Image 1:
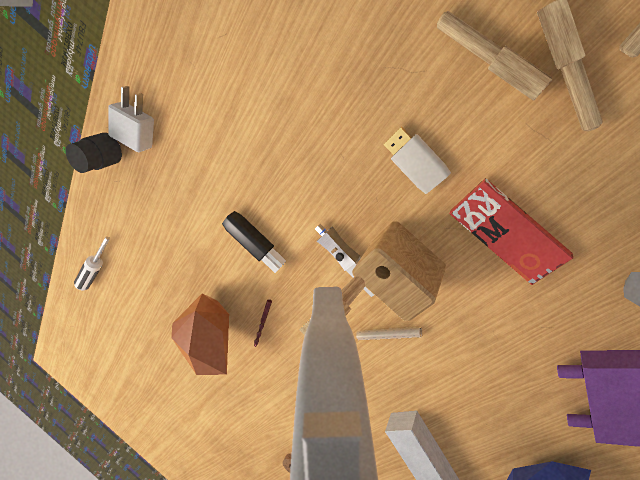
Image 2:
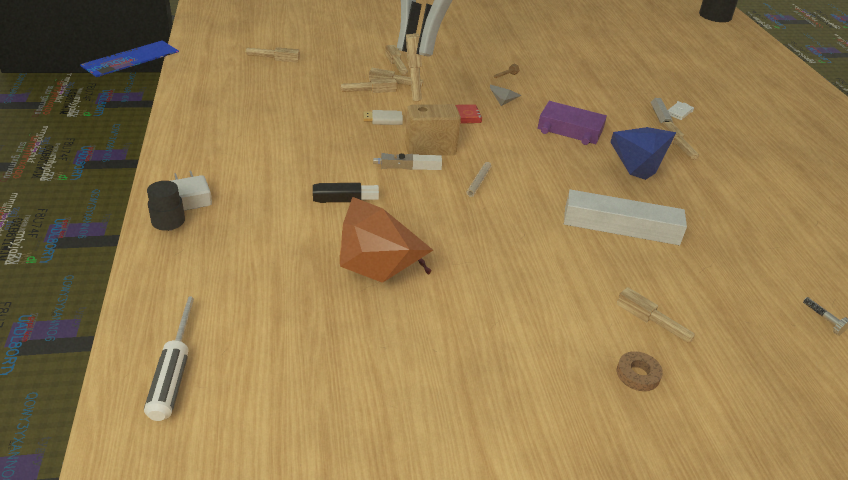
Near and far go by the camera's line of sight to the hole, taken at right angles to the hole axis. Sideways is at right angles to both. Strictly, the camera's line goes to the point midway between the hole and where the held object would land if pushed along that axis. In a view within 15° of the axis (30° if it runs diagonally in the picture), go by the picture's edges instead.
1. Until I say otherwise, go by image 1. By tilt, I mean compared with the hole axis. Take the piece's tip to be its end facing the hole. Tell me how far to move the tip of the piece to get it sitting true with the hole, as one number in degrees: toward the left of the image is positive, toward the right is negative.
4°
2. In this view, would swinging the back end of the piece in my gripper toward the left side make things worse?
Yes
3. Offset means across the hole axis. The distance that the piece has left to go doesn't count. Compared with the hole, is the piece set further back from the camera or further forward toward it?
Further back
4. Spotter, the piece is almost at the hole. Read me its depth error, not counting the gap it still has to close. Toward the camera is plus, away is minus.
-5.1 mm
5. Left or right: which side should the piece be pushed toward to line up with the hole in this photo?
right
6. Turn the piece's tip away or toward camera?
toward
